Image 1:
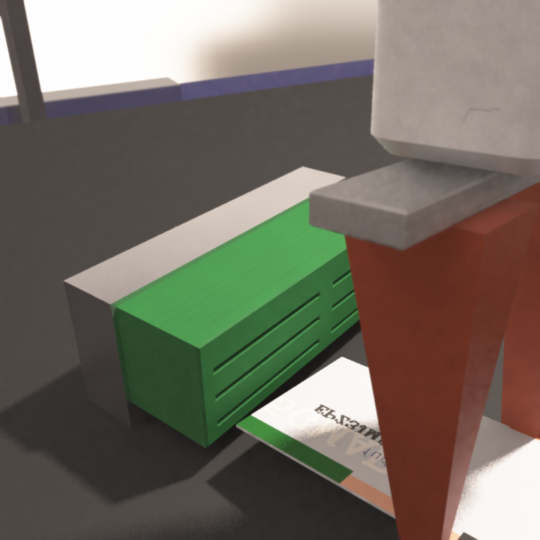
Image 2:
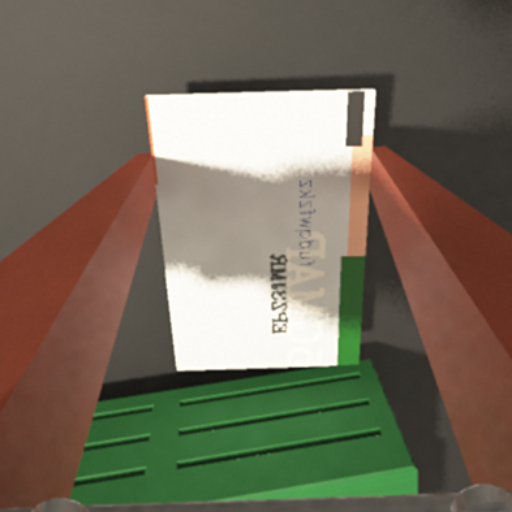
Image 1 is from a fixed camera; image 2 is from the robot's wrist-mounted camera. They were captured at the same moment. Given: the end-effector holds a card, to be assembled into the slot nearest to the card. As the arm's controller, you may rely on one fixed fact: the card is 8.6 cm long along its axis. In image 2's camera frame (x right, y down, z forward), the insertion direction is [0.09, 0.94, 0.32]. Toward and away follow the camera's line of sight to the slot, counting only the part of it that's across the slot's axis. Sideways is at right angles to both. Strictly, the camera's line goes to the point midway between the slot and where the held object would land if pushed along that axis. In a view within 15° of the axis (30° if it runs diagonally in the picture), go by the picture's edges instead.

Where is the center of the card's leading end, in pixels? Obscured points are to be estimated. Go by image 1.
(293, 388)

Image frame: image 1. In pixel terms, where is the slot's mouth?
(272, 378)

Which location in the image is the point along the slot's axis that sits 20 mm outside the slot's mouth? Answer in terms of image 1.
(321, 402)

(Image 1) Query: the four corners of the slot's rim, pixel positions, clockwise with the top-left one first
(218, 420), (318, 339), (318, 343), (219, 425)

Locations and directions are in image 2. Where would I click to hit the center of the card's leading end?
(268, 366)

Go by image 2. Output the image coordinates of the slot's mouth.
(271, 389)

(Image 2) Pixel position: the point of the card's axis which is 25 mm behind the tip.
(266, 299)

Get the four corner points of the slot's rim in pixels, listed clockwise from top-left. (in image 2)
(182, 400), (357, 373), (359, 377), (181, 405)

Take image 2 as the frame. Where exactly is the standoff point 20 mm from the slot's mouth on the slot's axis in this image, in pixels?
(265, 335)

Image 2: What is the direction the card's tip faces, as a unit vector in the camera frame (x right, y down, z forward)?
[0.02, 0.92, 0.38]

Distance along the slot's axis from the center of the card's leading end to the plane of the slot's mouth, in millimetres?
8.4 mm

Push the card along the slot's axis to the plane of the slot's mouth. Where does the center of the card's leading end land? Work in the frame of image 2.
(270, 388)

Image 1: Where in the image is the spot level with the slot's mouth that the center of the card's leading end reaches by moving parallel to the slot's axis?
(273, 378)

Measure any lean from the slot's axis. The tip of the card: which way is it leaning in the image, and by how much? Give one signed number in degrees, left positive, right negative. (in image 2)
4°

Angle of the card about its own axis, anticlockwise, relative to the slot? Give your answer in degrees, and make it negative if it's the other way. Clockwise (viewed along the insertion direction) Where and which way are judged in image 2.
-6

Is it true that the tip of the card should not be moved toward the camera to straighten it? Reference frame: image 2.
No
